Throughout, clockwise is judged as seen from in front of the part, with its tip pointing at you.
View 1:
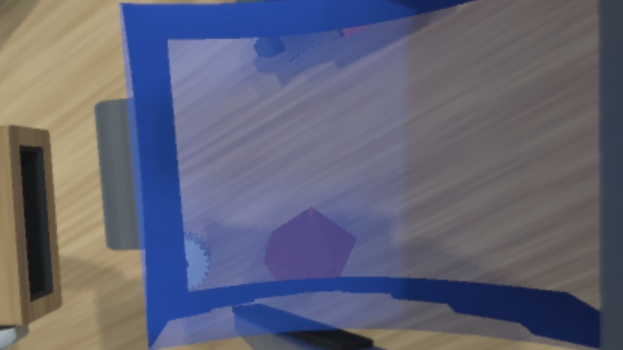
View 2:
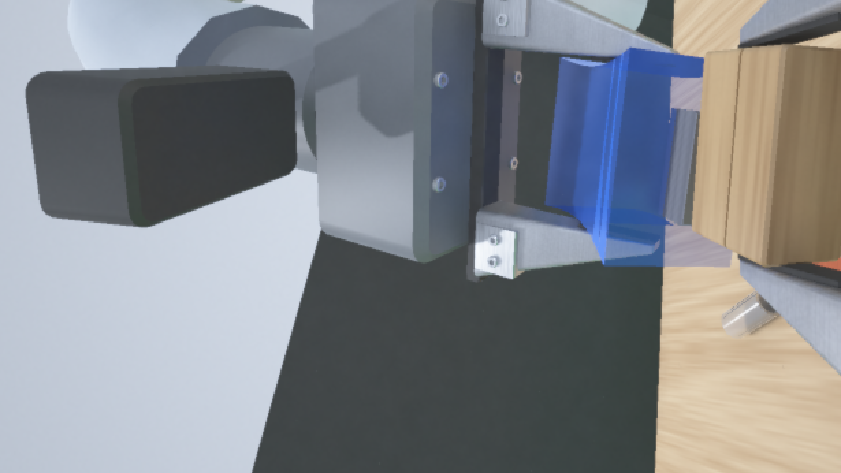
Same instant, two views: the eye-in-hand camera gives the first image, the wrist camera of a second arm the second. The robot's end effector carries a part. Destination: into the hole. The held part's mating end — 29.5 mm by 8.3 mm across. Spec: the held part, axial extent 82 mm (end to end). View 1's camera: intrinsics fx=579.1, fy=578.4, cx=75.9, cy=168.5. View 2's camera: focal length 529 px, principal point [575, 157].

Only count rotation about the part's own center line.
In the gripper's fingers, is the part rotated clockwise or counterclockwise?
Clockwise
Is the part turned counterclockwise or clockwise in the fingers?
Clockwise
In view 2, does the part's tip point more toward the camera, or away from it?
Toward
